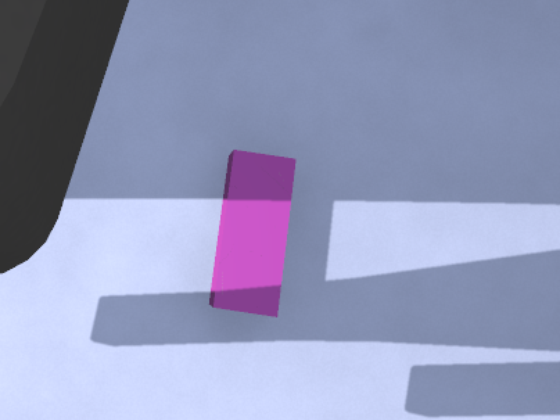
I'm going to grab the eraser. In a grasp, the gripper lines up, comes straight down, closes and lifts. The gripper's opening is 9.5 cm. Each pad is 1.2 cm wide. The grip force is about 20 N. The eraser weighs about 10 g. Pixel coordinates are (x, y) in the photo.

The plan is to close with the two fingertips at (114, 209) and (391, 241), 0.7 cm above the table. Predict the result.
It's held firmly, and lifts cleanly.
